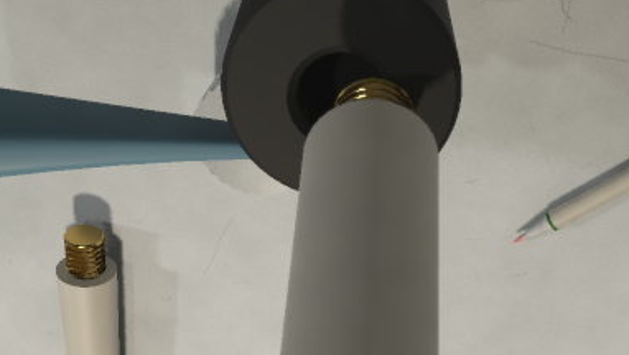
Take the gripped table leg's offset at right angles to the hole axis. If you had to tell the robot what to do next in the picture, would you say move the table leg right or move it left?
I'd say move it left.
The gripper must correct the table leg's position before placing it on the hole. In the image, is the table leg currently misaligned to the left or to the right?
To the right
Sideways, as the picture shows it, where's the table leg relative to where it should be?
Too far right
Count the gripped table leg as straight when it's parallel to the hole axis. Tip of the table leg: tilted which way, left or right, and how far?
1.8° to the right
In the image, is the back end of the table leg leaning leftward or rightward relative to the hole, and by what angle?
Leftward, 1.8°
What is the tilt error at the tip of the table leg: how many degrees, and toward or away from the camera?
5.5° toward the camera
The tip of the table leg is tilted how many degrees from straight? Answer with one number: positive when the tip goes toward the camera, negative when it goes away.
+5.5°
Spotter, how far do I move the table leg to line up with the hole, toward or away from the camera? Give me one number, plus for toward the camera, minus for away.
+2 mm
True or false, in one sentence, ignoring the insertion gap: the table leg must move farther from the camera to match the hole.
False, it must not move farther from the camera.
